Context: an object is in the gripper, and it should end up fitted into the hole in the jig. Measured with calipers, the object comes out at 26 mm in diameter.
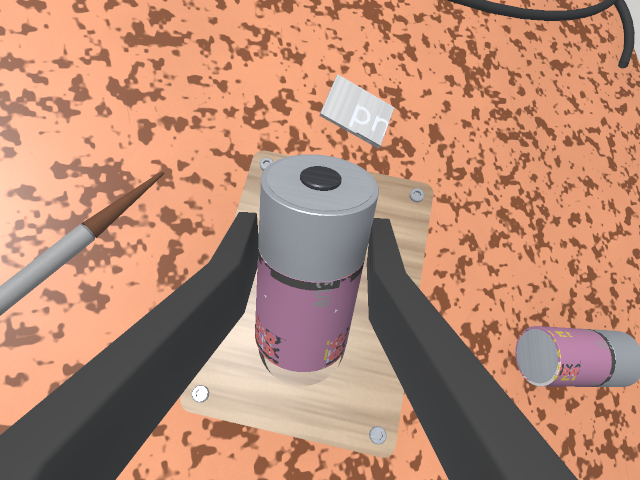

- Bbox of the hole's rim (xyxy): [258, 297, 345, 386]
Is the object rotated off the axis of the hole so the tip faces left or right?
Left
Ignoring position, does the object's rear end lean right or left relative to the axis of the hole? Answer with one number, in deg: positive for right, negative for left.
5
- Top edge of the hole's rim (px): (302, 297)
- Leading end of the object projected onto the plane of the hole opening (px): (301, 340)
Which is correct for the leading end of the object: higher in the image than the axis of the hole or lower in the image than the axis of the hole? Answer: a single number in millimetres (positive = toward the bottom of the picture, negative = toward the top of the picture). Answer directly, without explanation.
0.0
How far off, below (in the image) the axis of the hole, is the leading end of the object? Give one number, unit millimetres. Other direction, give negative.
0.0
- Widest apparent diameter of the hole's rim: 89 px
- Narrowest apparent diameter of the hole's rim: 87 px
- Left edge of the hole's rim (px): (257, 340)
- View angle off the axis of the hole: 8°
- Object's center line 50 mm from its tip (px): (320, 180)
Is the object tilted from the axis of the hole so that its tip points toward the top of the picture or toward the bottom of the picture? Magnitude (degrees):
Down, 33°
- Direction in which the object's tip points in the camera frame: [-0.11, 0.79, 0.60]
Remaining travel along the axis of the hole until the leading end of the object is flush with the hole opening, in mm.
Hard to tell from nearly end-on: probably 6 to 22 mm. A look from the side would help.
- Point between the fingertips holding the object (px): (313, 239)
